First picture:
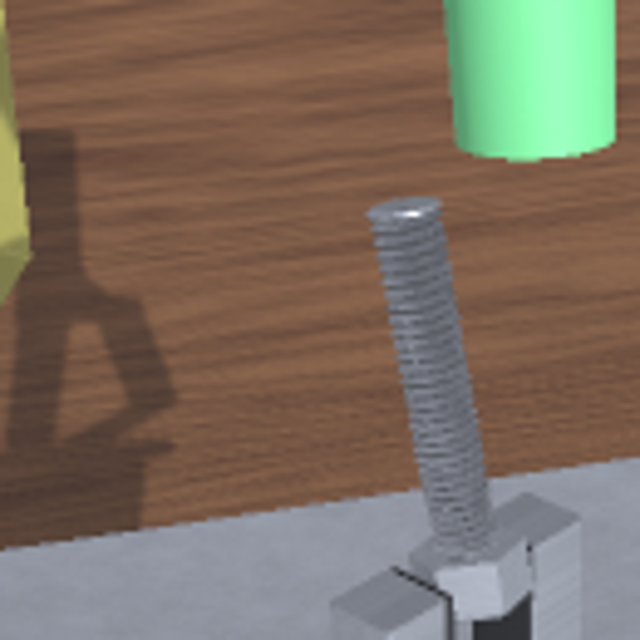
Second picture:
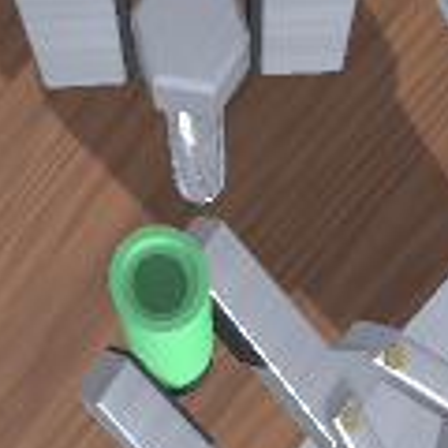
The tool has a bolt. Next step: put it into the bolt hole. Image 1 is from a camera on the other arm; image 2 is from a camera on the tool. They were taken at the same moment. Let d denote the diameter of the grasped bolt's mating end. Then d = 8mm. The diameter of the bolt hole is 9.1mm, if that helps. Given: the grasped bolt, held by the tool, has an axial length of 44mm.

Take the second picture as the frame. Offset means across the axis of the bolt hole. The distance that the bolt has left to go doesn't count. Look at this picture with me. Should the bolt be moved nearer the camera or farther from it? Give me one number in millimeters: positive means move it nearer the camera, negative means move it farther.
+12 mm
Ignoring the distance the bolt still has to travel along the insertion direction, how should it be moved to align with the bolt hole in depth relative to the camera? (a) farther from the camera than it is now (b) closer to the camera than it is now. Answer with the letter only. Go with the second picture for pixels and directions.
b
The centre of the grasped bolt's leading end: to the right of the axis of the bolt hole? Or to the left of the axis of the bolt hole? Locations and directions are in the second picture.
right
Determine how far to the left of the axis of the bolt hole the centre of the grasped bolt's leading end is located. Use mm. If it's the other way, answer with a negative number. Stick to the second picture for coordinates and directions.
-8
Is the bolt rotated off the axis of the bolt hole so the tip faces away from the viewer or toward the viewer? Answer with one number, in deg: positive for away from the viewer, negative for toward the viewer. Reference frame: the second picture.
7
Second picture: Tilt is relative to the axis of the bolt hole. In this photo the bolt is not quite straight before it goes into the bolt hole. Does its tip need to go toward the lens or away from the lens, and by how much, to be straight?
Toward the lens, 7°
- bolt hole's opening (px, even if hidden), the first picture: (536, 138)
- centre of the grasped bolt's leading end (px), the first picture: (403, 204)
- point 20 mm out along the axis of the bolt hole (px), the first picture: (546, 344)
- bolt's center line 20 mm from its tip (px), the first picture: (439, 401)
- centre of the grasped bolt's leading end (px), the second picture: (199, 175)
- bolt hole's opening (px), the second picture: (159, 279)
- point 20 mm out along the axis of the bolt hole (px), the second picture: (149, 219)
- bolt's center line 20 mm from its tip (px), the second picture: (195, 117)
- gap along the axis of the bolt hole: 6 mm
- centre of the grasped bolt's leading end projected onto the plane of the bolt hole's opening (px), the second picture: (200, 195)
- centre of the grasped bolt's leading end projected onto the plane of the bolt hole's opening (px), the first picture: (396, 139)
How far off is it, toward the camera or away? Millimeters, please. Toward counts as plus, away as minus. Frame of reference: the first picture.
-3 mm
